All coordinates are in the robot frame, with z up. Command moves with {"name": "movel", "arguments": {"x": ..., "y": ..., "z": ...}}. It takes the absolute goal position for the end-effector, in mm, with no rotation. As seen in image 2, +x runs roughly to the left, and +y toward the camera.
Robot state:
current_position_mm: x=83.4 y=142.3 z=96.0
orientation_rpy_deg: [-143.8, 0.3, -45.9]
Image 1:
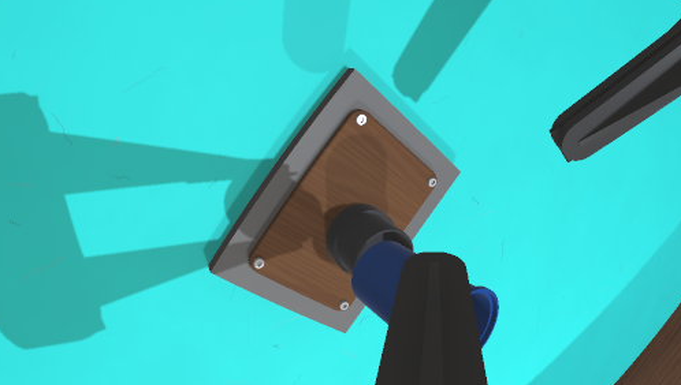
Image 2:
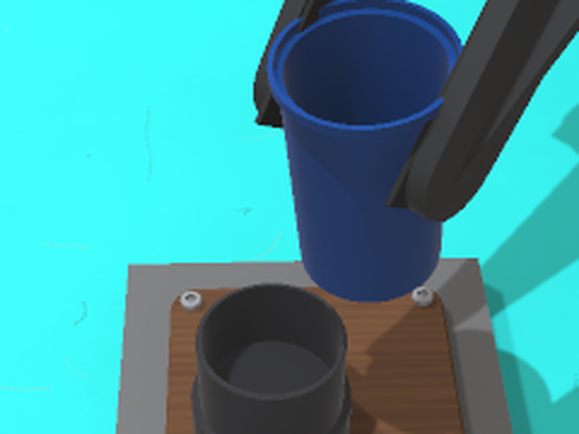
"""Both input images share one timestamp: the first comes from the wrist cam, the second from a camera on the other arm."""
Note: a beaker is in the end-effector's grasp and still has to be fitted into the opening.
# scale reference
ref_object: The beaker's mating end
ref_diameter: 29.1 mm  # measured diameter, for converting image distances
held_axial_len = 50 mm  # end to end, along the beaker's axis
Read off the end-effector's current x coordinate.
83.4 mm

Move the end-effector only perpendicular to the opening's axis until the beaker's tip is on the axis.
{"name": "movel", "arguments": {"x": 104.0, "y": 144.9, "z": 96.0}}
